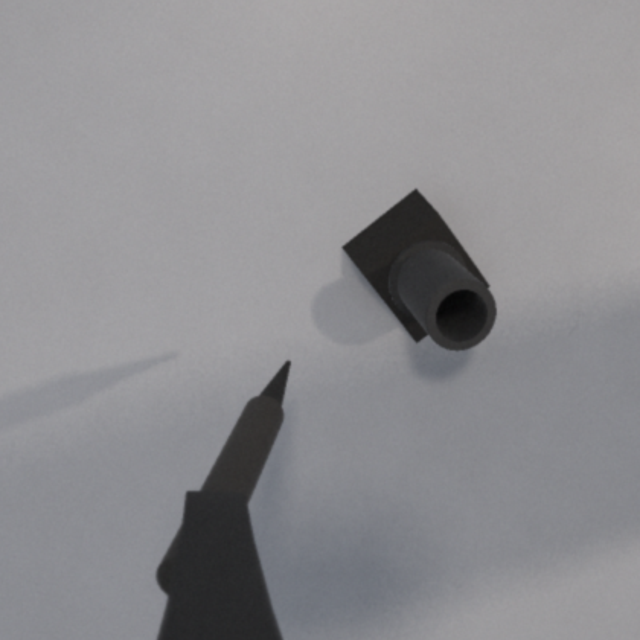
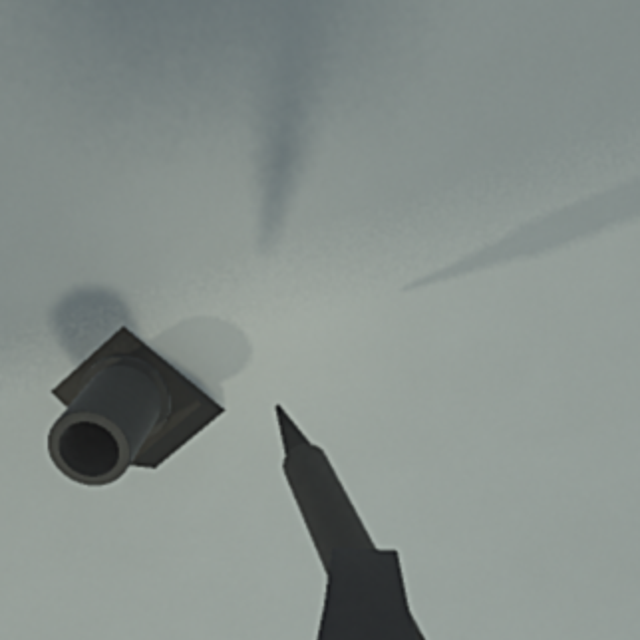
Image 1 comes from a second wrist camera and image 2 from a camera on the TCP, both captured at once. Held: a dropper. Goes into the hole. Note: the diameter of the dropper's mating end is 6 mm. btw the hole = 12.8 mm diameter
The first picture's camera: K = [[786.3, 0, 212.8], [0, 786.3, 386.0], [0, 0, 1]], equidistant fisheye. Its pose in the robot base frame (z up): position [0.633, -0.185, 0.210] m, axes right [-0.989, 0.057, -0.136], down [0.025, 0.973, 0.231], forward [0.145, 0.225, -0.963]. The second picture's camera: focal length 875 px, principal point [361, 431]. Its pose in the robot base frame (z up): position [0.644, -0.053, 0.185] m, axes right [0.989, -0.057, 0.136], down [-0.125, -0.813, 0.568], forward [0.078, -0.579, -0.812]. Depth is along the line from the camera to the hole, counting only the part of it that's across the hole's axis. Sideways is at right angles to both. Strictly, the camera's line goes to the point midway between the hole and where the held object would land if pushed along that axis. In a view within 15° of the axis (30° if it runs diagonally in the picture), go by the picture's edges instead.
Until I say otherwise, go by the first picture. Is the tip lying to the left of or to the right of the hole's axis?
Left
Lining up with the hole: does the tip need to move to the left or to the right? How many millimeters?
Right, 40 mm
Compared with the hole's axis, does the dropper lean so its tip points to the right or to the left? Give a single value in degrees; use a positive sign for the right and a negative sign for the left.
14
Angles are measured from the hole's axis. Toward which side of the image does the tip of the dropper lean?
Right
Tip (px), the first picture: [288, 362]
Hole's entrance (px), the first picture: [461, 315]
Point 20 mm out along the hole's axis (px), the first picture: [491, 347]
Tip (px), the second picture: [277, 407]
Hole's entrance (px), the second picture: [88, 449]
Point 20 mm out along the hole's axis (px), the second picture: [56, 495]
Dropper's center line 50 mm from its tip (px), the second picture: [336, 529]
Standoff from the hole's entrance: 2 mm
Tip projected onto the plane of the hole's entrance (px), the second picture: [278, 403]
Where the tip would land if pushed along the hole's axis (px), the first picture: [287, 359]
